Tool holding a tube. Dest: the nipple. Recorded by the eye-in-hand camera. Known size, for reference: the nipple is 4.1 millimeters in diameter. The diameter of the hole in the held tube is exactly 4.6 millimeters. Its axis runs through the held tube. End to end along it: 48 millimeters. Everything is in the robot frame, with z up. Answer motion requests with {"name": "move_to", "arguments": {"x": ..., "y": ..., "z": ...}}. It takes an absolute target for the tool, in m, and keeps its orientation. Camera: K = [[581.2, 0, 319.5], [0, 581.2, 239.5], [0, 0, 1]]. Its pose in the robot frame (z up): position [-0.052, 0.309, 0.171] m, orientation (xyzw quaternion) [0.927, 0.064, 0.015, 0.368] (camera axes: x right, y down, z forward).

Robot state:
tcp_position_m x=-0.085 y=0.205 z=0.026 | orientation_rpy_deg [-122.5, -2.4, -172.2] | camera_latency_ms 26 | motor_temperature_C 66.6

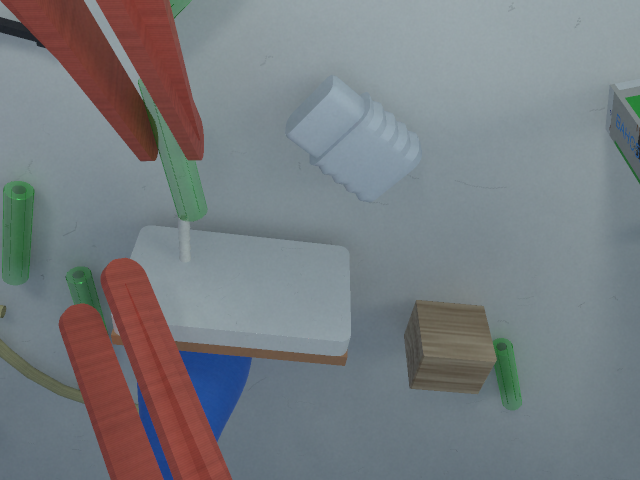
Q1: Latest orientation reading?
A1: [-122.5, -2.4, -172.2]
